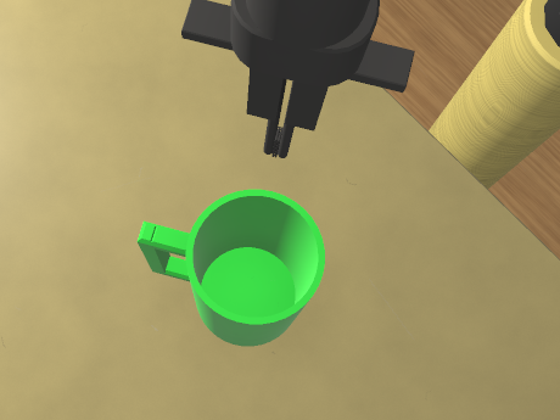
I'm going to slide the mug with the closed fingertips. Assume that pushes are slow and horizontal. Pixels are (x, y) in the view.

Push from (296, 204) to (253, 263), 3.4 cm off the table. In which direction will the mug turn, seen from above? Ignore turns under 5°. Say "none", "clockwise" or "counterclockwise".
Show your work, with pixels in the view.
In the view, it goes mostly down.
The center of mass is at (239, 276). Projected to the push's height, it's at (239, 281).
The push's line passes through the center of mass.
Pushing down, through the center of mass, slides it with almost no turn.
Answer: none
